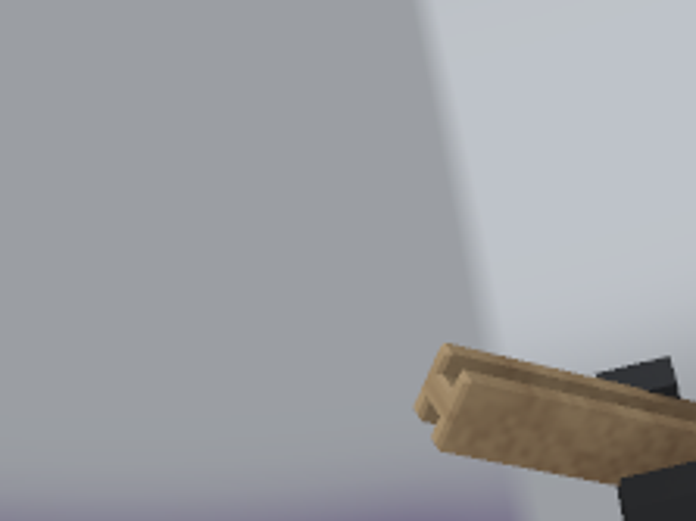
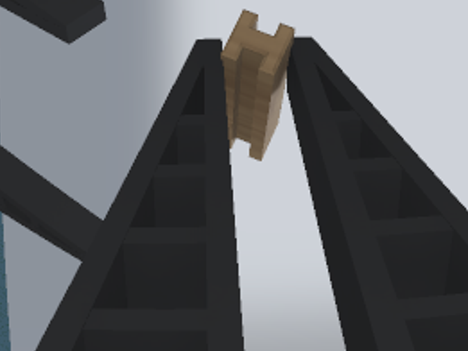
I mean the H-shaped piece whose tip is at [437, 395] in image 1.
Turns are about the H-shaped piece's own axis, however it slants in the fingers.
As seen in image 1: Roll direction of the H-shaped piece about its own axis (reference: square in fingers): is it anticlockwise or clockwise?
Anticlockwise
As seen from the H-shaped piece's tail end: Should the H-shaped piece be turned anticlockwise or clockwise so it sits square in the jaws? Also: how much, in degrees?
Anticlockwise, 25.1°
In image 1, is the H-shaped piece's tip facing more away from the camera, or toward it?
Toward
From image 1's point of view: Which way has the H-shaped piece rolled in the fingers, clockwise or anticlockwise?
Anticlockwise
